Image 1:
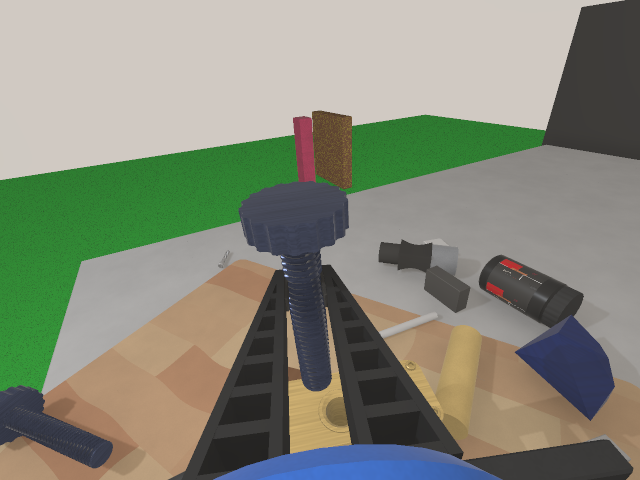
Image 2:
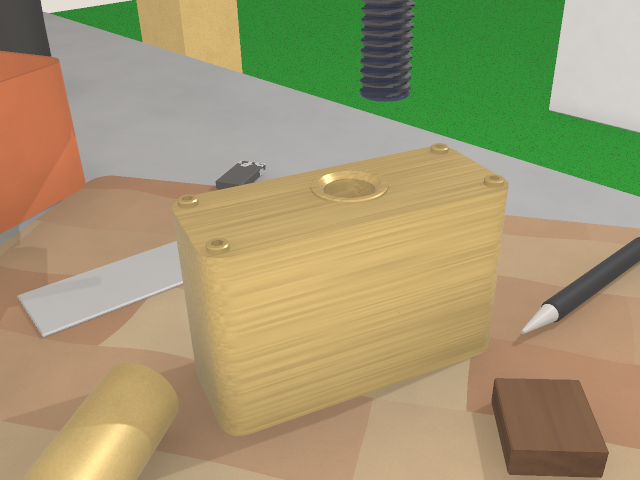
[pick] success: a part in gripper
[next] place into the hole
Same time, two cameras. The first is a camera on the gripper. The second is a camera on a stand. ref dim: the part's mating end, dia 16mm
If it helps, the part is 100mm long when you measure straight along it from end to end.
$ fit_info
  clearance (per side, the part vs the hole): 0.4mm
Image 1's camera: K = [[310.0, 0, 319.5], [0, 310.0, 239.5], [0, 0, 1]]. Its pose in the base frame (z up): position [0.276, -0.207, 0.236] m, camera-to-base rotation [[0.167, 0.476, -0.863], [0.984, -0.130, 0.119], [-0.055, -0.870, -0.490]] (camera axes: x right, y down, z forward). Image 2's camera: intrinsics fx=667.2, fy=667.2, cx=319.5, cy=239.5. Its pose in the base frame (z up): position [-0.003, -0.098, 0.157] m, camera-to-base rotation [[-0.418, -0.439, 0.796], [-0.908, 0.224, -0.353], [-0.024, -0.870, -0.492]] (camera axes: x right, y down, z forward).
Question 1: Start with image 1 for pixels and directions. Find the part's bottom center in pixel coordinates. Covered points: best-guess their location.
[316, 378]
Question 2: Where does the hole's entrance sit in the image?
[340, 408]
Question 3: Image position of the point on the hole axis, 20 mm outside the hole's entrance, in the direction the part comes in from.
[339, 386]
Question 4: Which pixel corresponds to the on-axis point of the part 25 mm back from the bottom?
[312, 345]
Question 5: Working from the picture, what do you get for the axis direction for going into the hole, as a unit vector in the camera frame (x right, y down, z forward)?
[0.06, 0.87, 0.49]
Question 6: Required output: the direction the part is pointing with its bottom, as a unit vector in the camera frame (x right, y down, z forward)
[0.08, 0.85, 0.51]
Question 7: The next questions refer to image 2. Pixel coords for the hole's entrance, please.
[349, 183]
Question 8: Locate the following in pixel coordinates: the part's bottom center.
[384, 95]
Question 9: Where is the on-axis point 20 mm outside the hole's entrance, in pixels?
[349, 124]
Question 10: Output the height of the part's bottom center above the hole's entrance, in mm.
27.9 mm
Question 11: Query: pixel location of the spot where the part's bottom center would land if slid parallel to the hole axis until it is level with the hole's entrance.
[382, 178]
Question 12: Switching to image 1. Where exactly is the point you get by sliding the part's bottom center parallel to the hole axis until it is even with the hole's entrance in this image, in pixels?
[319, 410]
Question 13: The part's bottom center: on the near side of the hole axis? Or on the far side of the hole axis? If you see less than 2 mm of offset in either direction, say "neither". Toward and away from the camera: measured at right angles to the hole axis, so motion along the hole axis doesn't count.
neither
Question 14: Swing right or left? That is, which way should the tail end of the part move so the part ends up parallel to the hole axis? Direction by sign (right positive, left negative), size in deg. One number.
1
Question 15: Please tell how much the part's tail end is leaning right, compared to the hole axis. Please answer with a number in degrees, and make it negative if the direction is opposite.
-1
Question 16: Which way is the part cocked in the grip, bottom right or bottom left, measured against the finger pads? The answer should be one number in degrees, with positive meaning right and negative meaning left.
1
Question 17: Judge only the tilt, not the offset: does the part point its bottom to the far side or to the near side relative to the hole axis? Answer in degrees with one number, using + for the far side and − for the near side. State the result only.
2
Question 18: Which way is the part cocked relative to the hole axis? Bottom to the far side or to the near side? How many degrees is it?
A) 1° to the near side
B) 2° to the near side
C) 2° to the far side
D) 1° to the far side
C
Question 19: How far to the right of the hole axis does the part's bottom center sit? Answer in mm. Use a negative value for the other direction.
-11.6
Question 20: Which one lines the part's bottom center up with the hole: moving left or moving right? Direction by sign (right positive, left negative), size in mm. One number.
11.6
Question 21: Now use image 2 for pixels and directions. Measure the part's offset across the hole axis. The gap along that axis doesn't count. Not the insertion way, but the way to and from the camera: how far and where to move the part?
4.4 mm closer to the camera
